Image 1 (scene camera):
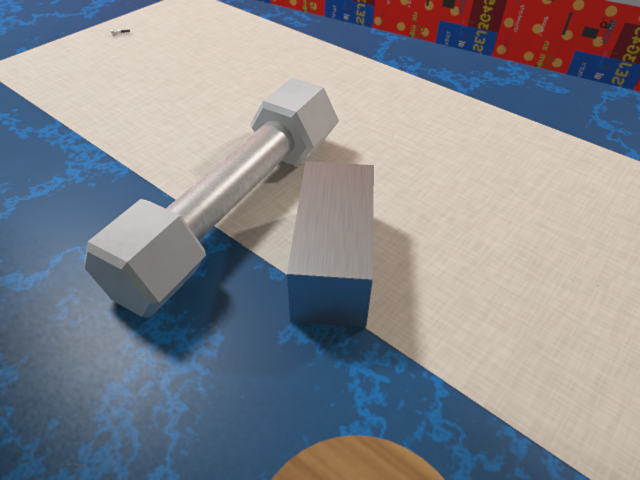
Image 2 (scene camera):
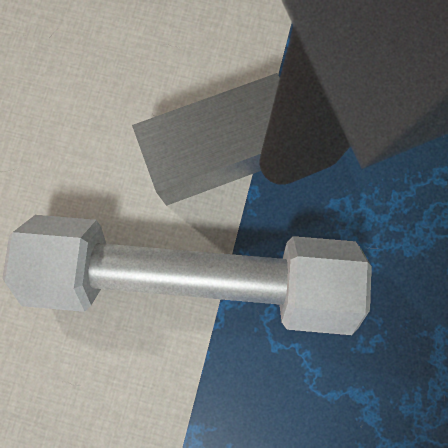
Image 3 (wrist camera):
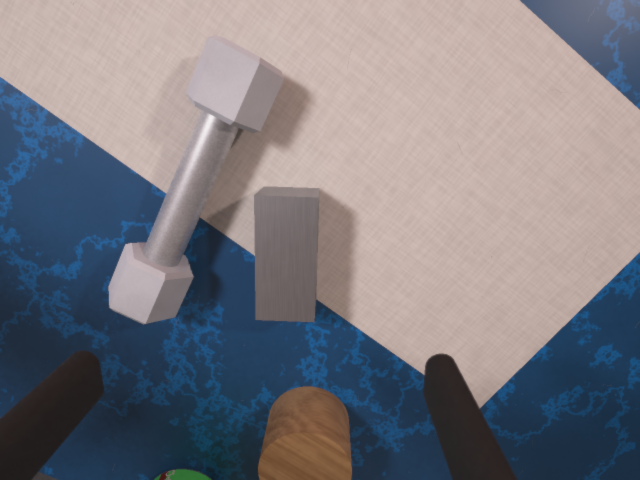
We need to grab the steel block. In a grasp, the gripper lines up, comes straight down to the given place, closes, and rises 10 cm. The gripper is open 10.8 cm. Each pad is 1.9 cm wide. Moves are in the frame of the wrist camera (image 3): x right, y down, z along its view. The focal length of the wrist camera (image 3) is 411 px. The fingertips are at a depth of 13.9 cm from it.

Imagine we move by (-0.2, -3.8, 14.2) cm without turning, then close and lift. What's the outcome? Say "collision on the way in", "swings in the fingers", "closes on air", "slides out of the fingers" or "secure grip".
secure grip
